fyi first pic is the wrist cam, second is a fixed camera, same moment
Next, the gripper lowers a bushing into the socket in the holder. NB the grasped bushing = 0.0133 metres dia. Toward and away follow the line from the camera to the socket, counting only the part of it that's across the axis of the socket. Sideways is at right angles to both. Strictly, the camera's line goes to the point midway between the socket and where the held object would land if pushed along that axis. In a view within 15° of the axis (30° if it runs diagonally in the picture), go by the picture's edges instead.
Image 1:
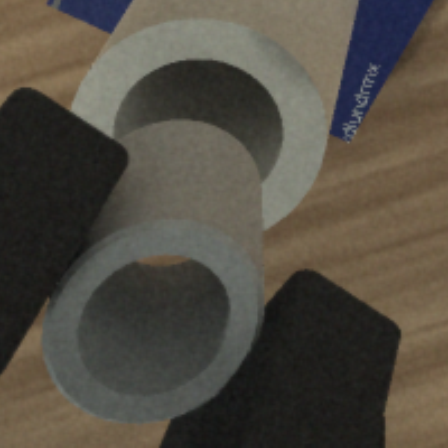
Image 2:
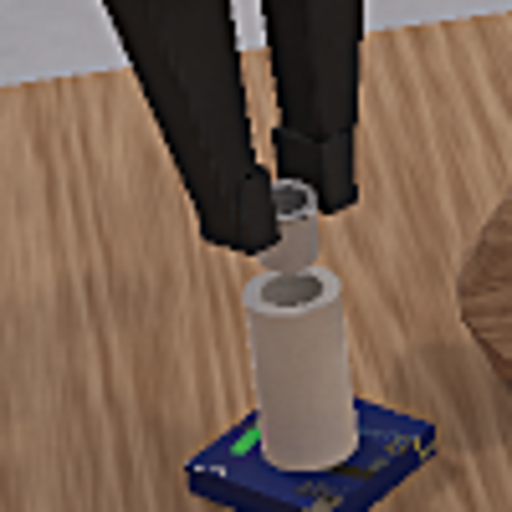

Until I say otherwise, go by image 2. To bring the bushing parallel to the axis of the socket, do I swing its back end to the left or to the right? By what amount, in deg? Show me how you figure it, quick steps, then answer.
Leading end at (287, 252)
10 mm back along its center line: (286, 217)
If it were straight, that would be at (282, 211)
The difference has a component of 3.4 px to the right
At about 4.77 px/mm, that's 3.4 / 4.77 = 0.7 mm
Its back end leans asin(0.7 / 10) = 4° that way, so its leading end points to the left
Answer: left, 4 deg

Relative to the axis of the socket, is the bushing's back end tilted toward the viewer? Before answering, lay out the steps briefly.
Leading end at (287, 252)
10 mm back along its center line: (286, 217)
If it were straight, that would be at (282, 211)
The difference has a component of 5.0 px toward the viewer
At about 2.33 px/mm, that's 5.0 / 2.33 = 2.1 mm
Its back end leans asin(2.1 / 10) = 12° that way, so its leading end points away from the viewer
Answer: yes

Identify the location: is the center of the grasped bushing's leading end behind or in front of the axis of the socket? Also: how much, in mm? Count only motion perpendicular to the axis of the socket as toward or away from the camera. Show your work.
Image 2: leading end at (287, 252), socket at (291, 289)
Image 1: leading end at (170, 206), socket at (198, 135)
Let g be the gap along the axis, d the offset away from image 2's camera, and s the offset to the right in image 2
s ≈ 0.0 mm
In image 2 it looks 7.9 mm out along the axis: 0.86 g + 0.51 d = 7.9
In image 1 it looks 0.1 mm across the axis (right is positive): -0.81 d - 0.58 s = 0.1
Solving: g = 9.3 mm, d = -0.1 mm
Answer: in front, 0.1 mm
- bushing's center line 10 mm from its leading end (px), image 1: (160, 281)
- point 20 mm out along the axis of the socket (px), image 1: (127, 309)
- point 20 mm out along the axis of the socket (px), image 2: (282, 208)
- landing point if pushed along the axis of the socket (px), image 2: (291, 290)
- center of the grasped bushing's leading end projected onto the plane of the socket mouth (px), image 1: (199, 135)

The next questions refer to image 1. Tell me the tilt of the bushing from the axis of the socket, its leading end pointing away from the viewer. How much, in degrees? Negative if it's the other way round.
11

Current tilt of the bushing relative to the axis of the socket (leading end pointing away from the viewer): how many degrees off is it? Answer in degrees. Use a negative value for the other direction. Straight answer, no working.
11
